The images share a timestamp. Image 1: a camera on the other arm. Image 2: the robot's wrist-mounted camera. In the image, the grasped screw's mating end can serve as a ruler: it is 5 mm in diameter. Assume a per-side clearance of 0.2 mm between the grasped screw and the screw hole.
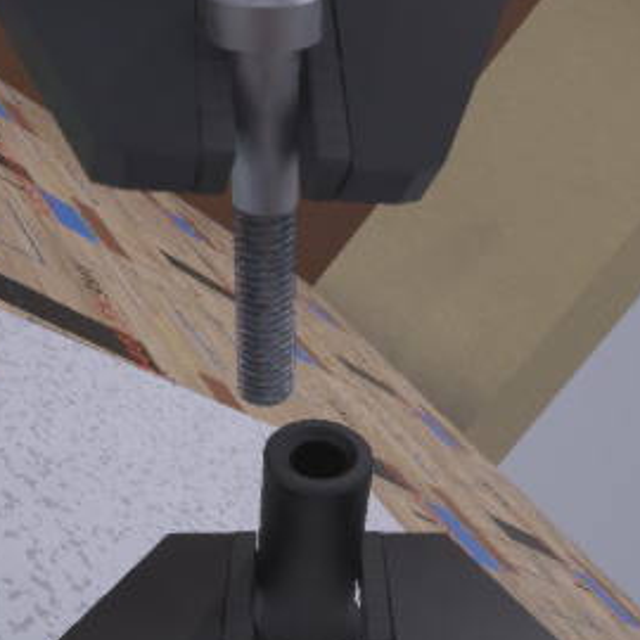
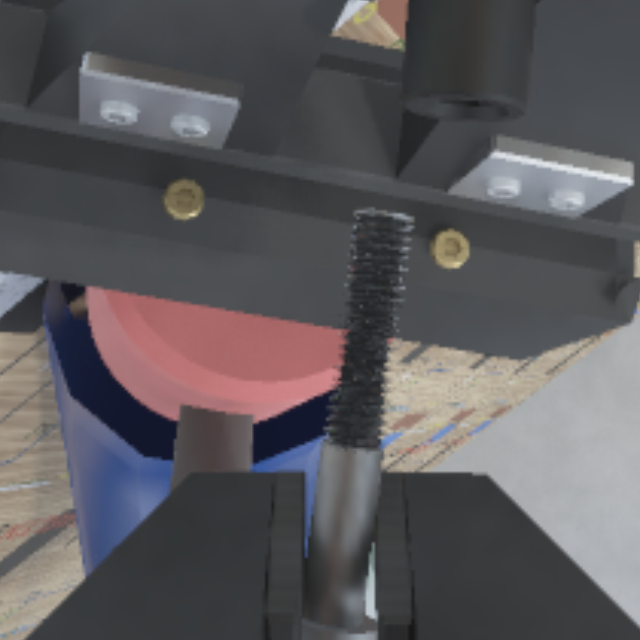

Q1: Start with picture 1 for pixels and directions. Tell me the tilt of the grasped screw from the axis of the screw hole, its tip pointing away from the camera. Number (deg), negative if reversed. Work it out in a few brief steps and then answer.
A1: If it were straight, the grasped screw would be seen about 52° from end-on
It's seen about 51° from end-on
Its tail end leans 52 - 51 = 1° toward the camera, so its tip points away from the camera
Answer: 1
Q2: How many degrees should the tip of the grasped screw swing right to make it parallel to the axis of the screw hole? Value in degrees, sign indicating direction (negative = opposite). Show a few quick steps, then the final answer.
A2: Tip at [265, 389]
30 mm back along its center line: [264, 42]
If it were straight, that would be at [285, 41]
The difference has a component of 21.0 px left
At about 14.69 px/mm, that's 21.0 / 14.69 = 1.4 mm
Its tail end leans asin(1.4 / 30) = 3° that way, so its tip points right
Answer: -3
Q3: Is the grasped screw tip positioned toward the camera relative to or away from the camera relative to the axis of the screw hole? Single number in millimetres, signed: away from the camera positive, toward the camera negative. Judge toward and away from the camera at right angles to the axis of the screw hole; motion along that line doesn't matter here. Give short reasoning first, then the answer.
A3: Picture 1: tip at [265, 389], screw hole at [319, 452]
Picture 2: tip at [384, 213], screw hole at [463, 109]
Let g be the gap along the axis, d the offset away from picture 1's camera, and s the offset to the right in picture 1
s ≈ -5.2 mm
In picture 1 it looks 4.7 mm out along the axis: 0.75 g + 0.66 d + 0.03 s = 4.7
In picture 2 it looks 8.7 mm out along the axis: 0.98 g - 0.2 d + 0.07 s = 8.7
Solving: g = 8.7 mm, d = -2.6 mm
Answer: -2.6
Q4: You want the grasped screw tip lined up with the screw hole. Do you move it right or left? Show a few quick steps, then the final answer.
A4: Tip at [265, 389], screw hole at [319, 452]
Gap along the axis ≈ 8.8 mm
Pushed straight in, it lands at [261, 466]
Its miss has a component of 56.2 px left
Scale that way ≈ 10.92 px/mm
Offset = 56.2 / 10.92 = 5.1 mm
Answer: Right
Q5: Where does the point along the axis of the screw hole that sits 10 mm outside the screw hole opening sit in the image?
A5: [327, 365]
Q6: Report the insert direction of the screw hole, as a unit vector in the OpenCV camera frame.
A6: [-0.06, 0.86, 0.51]
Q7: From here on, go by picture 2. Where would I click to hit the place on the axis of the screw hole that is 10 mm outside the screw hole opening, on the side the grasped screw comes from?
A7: [455, 234]
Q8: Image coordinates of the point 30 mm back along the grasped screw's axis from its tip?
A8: [330, 610]
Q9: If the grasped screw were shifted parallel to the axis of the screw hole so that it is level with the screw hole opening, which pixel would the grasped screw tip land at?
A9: [393, 106]
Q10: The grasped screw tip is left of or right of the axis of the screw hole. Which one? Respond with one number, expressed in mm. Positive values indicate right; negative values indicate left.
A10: -5.7
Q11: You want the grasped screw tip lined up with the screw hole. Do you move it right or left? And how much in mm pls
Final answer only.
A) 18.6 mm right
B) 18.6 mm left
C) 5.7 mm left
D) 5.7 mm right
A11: D
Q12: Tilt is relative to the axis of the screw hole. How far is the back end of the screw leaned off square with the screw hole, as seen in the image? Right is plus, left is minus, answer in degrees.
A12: -3°
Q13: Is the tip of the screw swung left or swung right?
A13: It's swung right.
